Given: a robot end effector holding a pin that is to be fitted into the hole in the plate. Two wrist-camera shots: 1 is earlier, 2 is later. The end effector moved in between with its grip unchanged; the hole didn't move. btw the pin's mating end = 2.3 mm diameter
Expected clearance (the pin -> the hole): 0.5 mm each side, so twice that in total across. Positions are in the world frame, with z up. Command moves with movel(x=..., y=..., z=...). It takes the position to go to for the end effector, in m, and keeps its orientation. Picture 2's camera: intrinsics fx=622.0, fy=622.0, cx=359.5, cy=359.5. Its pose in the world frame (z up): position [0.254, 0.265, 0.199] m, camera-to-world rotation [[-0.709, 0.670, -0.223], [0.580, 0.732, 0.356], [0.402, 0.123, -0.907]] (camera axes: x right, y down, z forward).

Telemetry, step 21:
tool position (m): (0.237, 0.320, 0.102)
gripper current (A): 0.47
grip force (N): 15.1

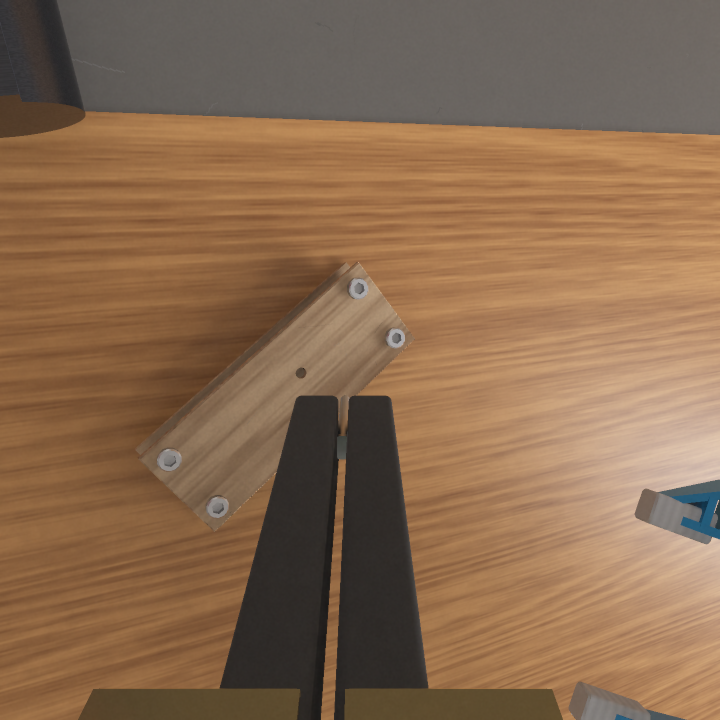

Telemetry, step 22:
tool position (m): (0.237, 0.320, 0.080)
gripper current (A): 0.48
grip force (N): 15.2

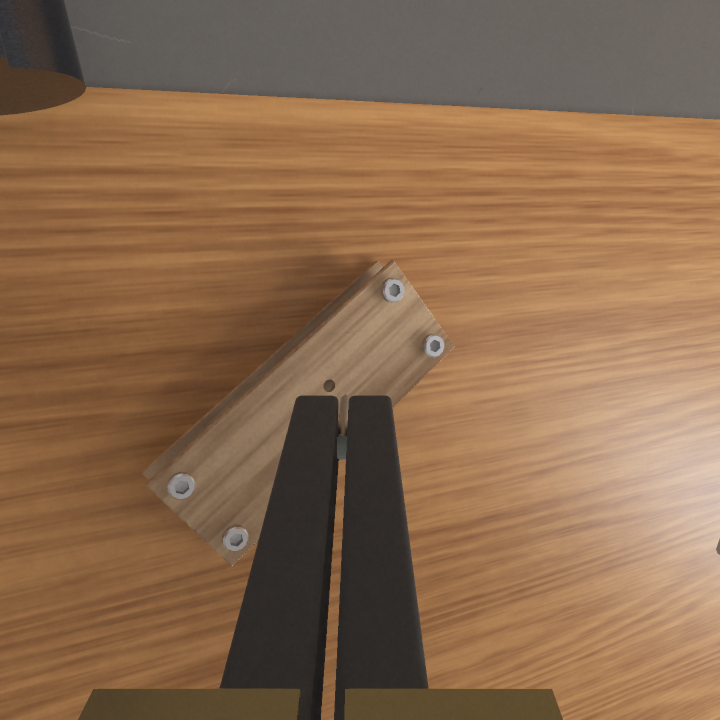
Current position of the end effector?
(0.237, 0.320, 0.080)
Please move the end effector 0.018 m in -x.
movel(x=0.219, y=0.320, z=0.080)
